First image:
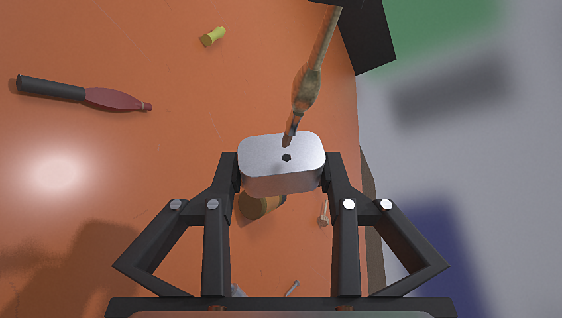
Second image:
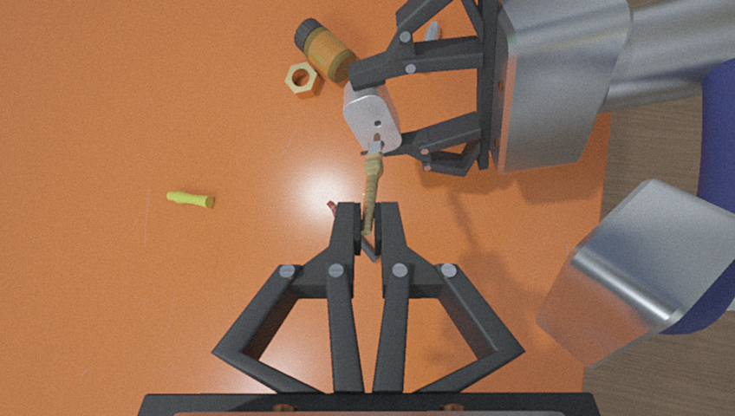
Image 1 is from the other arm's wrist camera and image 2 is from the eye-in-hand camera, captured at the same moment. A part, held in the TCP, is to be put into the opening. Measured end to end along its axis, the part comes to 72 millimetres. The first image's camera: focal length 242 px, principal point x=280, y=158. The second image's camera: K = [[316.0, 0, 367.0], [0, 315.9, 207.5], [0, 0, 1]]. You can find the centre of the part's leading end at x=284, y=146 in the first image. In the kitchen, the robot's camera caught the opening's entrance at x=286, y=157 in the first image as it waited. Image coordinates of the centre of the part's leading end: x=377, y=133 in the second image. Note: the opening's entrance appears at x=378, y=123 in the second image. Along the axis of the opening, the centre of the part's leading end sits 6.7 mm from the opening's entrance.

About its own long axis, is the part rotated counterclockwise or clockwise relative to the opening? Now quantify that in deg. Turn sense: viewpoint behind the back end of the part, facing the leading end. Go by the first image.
Hard to tell from this view: somewhere between 26° clockwise and 7° counterclockwise. I'd look again from closer, or from another side.
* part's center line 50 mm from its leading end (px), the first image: x=327, y=27

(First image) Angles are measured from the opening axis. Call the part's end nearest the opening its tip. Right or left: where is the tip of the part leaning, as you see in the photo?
left

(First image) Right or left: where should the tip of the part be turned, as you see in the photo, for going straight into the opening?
right

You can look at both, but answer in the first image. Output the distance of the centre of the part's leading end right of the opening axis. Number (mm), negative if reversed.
-1.1

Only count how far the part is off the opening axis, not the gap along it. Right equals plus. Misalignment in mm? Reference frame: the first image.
-1.1 mm
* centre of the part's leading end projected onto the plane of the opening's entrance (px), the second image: x=377, y=125

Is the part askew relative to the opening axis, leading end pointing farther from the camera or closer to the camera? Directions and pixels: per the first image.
closer

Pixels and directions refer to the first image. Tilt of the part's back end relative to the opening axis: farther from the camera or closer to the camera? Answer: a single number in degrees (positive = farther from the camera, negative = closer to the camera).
3
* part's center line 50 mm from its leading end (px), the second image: x=370, y=194
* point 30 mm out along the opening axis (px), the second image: x=380, y=164
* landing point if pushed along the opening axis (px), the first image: x=283, y=155
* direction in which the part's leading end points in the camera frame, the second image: [0.08, -0.67, 0.74]
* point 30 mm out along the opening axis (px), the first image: x=288, y=106
